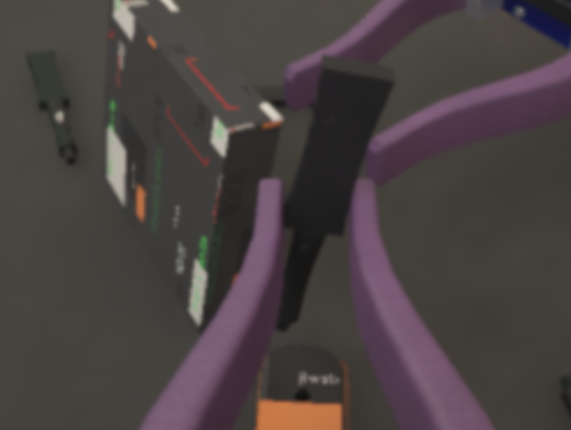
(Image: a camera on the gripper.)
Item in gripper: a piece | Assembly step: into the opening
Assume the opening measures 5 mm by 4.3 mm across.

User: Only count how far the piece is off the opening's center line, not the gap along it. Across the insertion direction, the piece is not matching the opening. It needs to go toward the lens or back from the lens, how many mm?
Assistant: Toward the lens, 4.7 mm.
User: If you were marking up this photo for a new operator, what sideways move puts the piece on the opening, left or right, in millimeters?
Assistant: Right, 7.4 mm
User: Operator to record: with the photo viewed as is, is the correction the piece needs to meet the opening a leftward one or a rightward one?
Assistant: Rightward
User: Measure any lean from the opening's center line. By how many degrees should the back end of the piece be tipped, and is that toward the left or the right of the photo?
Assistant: 8°, toward the left.
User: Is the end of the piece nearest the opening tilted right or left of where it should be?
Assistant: left
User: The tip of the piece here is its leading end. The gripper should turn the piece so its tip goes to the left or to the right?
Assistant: So the tip goes to the right.
